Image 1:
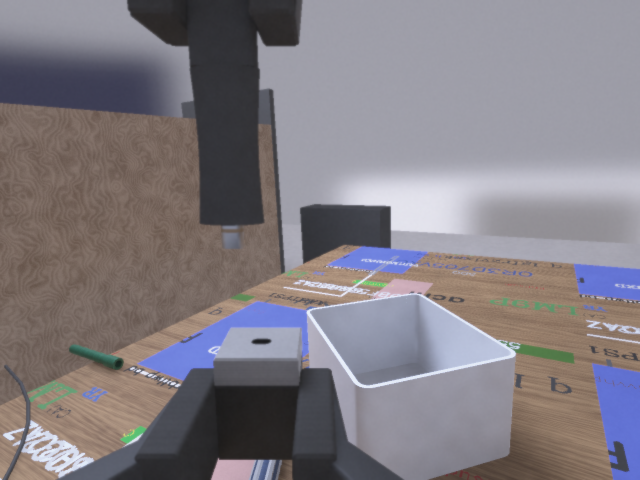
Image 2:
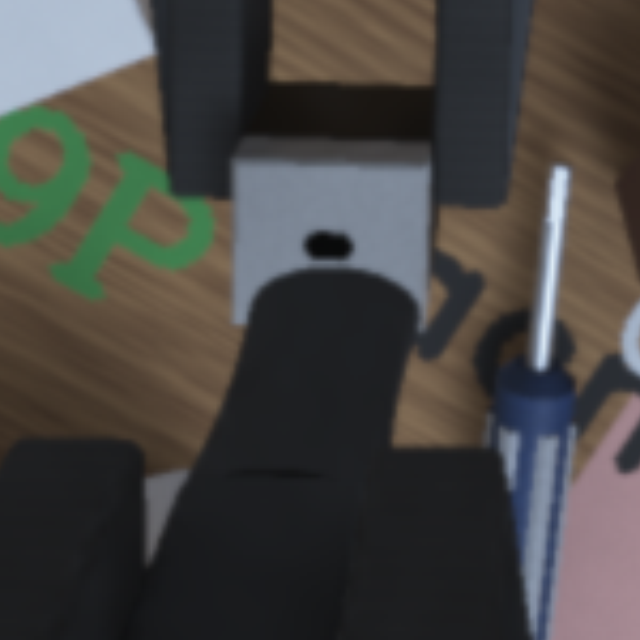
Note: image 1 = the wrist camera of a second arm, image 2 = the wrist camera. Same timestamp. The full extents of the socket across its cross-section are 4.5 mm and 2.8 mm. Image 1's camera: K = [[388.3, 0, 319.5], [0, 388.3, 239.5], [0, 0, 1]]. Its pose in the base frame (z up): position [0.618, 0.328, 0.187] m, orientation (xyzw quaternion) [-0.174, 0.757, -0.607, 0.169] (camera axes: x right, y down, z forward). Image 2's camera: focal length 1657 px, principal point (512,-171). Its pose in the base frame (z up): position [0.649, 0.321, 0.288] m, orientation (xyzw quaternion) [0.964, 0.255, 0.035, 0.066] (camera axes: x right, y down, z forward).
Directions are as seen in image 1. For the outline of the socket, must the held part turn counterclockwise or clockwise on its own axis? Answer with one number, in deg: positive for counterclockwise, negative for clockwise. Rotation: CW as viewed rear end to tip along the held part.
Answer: 0

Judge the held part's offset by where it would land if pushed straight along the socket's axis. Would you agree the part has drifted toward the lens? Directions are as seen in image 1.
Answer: Yes

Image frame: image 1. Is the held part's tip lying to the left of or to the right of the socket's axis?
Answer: Left

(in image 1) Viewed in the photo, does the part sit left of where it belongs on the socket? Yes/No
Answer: Yes

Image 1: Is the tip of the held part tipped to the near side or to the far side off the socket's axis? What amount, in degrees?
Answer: 0°

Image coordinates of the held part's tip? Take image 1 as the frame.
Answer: (233,247)

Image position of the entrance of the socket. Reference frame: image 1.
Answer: (261,341)

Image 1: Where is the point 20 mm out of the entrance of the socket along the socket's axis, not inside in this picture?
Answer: (258,253)

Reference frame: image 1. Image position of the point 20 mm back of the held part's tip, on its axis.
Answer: (228,140)

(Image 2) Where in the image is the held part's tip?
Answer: (343,284)

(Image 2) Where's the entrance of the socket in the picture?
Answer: (328,246)

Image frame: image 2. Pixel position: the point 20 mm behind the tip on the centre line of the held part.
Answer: (306,419)

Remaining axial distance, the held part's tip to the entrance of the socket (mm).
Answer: 22.7 mm

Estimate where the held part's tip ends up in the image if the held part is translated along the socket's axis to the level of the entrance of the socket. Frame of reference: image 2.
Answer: (372,176)

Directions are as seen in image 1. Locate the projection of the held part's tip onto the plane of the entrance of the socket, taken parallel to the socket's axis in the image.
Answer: (238,356)
